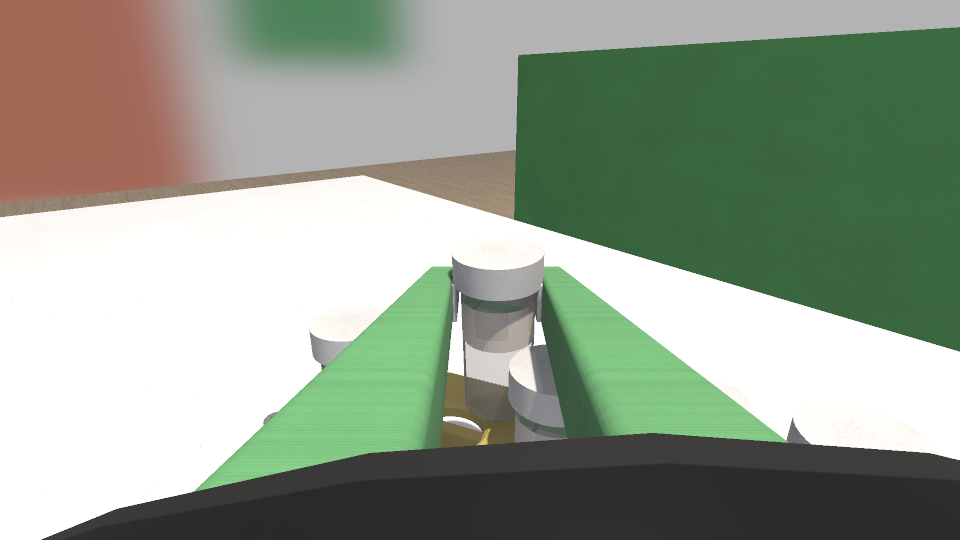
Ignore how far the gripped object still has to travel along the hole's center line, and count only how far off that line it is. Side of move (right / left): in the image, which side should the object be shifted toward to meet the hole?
Left
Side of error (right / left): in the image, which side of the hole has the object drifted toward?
Right
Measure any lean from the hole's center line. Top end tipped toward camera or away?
toward
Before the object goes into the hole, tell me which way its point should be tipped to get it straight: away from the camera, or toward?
Toward
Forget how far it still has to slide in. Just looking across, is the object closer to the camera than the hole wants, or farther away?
farther away
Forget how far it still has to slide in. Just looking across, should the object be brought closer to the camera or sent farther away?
closer
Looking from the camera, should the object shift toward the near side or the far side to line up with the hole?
Near side
